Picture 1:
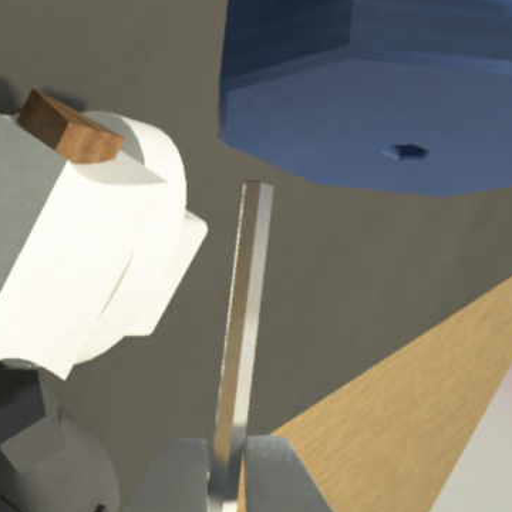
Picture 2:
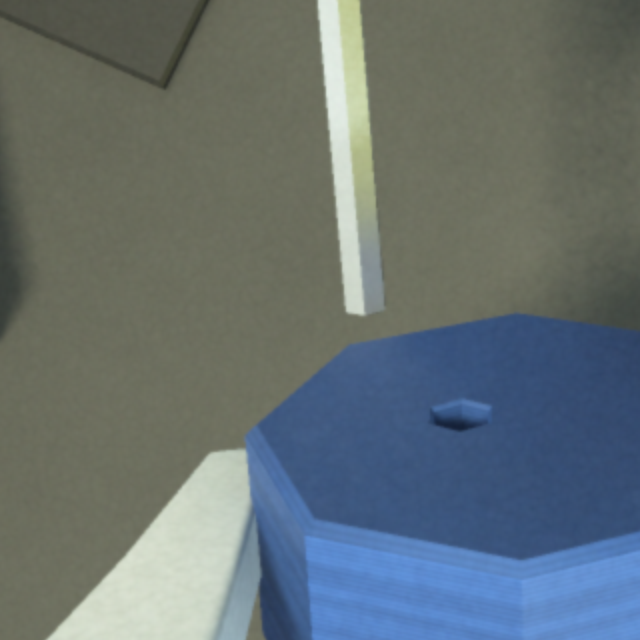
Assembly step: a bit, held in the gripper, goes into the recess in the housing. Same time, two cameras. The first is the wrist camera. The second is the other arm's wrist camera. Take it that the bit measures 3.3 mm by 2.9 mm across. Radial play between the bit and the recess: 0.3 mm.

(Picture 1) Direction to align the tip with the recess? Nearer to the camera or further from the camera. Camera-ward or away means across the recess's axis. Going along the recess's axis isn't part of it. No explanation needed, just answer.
nearer
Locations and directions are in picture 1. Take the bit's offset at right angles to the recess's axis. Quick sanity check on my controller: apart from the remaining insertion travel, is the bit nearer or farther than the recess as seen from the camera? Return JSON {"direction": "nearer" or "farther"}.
{"direction": "farther"}
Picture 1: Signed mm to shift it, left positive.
-13.7 mm
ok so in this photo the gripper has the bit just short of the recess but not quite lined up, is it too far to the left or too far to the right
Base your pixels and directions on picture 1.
too far to the left
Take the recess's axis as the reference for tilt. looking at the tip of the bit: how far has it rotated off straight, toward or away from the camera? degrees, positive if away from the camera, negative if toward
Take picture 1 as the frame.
-2°
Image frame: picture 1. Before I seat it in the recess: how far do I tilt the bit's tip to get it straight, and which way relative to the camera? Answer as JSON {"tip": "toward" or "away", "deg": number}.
{"tip": "away", "deg": 2}
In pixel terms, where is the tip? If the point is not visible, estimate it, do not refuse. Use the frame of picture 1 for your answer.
(258, 184)
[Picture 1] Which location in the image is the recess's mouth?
(405, 152)
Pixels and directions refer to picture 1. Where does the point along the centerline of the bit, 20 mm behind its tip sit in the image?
(236, 379)
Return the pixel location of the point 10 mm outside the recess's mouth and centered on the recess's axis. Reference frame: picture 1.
(397, 259)
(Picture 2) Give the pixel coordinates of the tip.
(366, 309)
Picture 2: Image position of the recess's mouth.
(461, 414)
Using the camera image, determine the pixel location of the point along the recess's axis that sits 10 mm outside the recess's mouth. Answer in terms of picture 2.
(456, 273)
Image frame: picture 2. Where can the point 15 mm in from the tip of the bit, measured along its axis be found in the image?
(349, 114)
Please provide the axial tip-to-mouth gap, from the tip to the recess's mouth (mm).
0.2
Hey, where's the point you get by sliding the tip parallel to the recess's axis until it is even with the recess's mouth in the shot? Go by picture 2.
(366, 312)
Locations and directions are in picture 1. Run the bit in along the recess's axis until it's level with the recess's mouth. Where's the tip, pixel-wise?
(258, 182)
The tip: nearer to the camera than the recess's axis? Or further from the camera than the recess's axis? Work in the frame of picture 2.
further
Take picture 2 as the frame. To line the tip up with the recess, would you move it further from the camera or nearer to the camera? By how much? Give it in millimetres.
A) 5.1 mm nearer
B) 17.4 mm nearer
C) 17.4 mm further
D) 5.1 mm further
B
